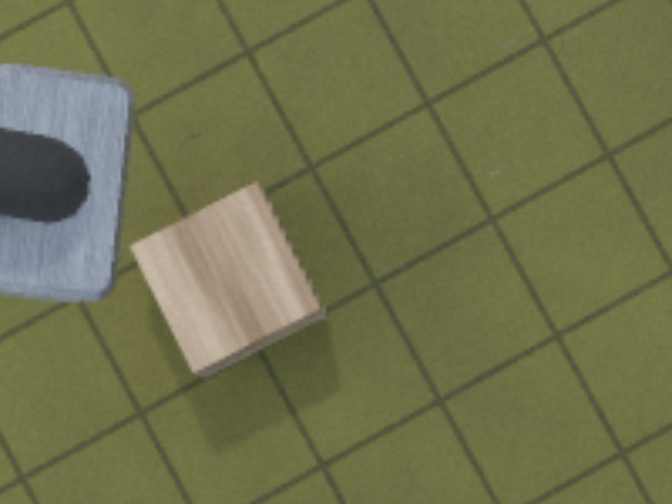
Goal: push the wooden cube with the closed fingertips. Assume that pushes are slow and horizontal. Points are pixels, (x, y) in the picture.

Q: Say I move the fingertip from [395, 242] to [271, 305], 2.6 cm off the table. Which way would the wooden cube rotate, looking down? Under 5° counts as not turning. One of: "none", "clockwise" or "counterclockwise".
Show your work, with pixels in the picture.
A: In the picture, it goes mostly left.
The center of mass is at [230, 281].
The push's line passes below the center of mass.
Pushing left, below the center of mass, turns it clockwise.
Answer: clockwise
